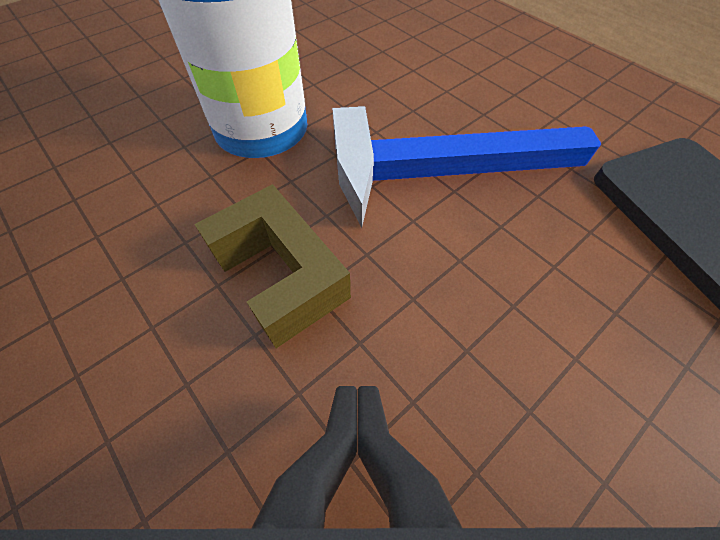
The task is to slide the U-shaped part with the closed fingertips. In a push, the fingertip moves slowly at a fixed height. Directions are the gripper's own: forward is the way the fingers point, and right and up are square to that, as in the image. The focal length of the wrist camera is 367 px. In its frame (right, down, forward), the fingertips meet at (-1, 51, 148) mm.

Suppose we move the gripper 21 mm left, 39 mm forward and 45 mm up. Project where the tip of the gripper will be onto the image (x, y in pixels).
(314, 270)

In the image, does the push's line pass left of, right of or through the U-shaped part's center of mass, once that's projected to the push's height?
Right of it

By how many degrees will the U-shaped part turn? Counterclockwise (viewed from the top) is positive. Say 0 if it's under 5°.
6

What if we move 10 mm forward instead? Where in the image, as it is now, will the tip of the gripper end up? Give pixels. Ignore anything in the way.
(357, 385)

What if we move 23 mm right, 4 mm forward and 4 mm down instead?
(413, 401)
